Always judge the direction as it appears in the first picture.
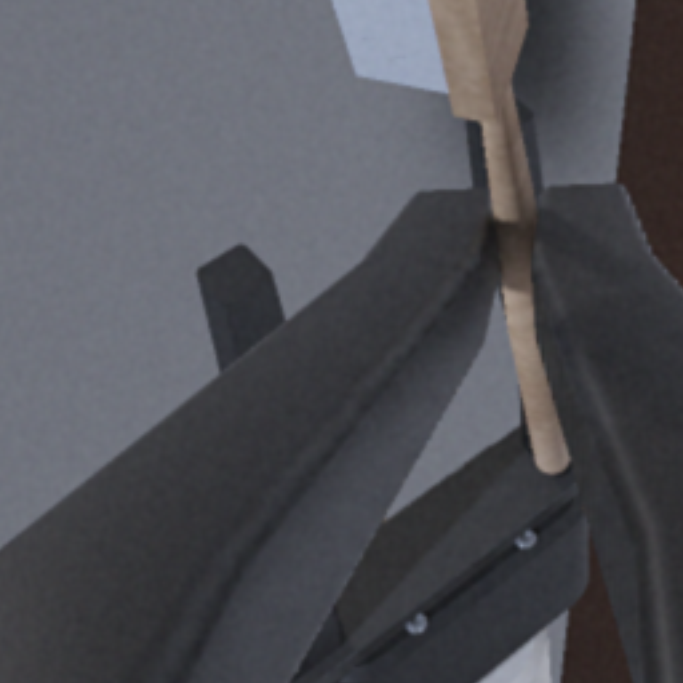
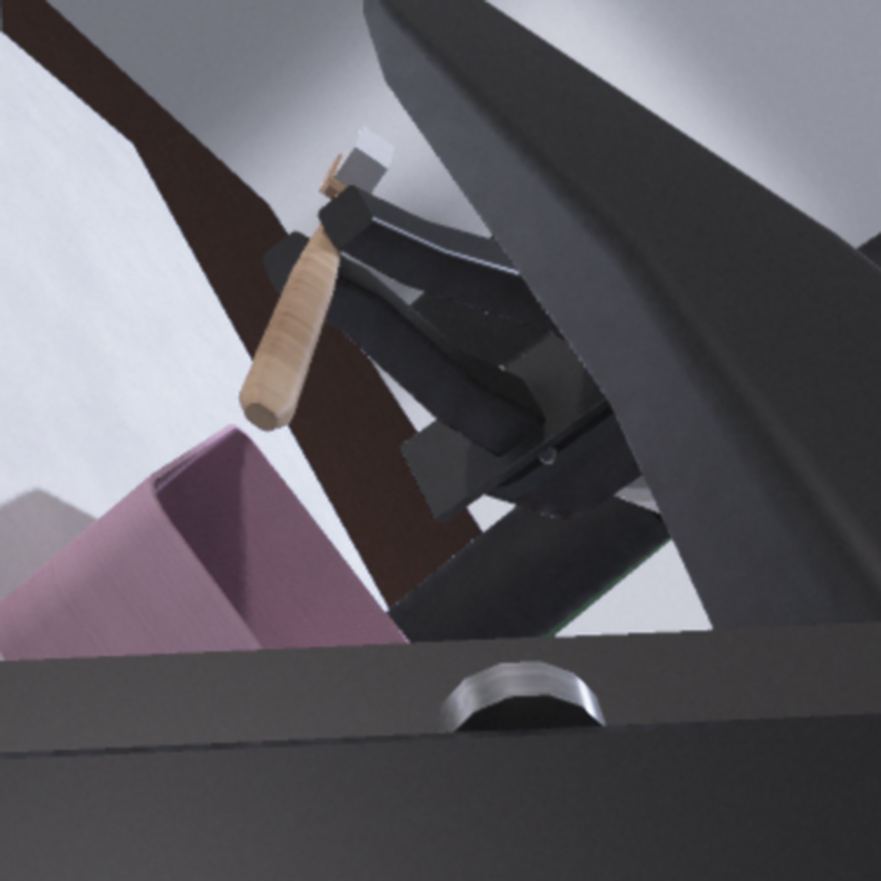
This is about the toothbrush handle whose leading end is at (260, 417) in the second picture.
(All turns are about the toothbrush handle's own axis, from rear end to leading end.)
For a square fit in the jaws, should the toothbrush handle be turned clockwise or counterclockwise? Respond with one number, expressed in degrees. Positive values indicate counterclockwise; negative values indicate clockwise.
15
